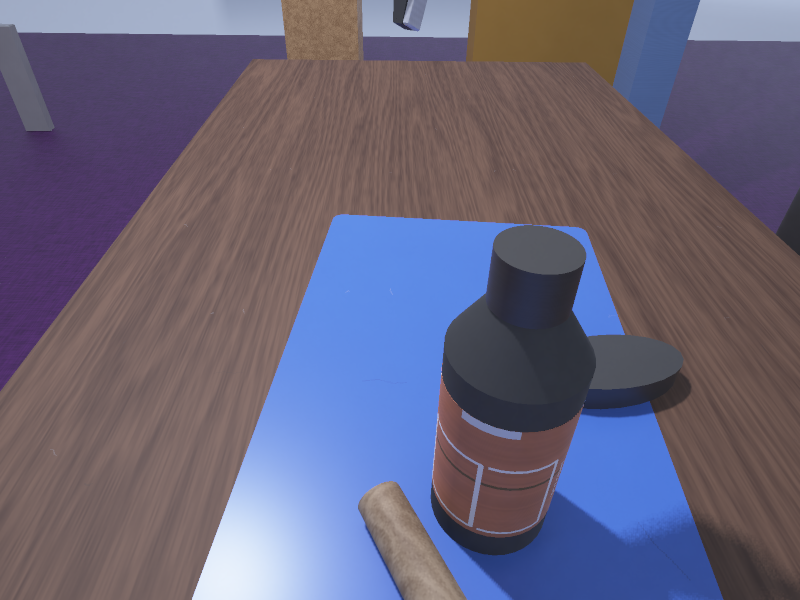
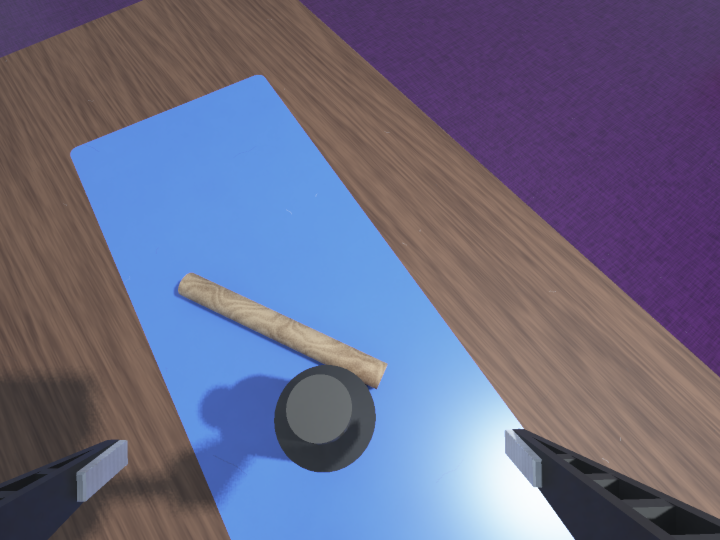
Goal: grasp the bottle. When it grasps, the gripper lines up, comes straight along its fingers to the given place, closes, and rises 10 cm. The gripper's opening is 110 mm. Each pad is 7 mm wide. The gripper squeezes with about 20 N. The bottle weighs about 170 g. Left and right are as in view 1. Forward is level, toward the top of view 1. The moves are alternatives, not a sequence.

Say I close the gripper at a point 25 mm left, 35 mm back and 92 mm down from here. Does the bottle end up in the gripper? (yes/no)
yes

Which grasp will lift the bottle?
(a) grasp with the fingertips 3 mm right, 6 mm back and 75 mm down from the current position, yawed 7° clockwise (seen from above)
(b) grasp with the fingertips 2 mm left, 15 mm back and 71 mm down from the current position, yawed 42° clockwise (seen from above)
(b)

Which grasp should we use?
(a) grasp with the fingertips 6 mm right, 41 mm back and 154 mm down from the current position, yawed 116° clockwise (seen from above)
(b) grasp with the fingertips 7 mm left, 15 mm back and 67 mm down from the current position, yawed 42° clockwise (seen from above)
(b)

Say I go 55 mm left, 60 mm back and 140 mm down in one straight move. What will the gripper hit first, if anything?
The bottle

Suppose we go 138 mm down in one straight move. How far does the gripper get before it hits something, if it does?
All the way

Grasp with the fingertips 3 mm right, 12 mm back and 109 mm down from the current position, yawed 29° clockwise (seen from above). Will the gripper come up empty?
No

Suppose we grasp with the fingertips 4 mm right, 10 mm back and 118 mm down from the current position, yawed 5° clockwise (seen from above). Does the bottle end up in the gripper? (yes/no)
yes

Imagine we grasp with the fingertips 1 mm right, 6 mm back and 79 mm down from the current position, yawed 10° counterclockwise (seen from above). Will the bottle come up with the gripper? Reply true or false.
false

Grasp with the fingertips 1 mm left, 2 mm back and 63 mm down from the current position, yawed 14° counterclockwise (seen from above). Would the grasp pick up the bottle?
No.

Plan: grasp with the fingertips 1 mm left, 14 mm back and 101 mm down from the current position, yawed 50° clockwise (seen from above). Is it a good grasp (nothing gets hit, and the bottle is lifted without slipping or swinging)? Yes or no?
Yes
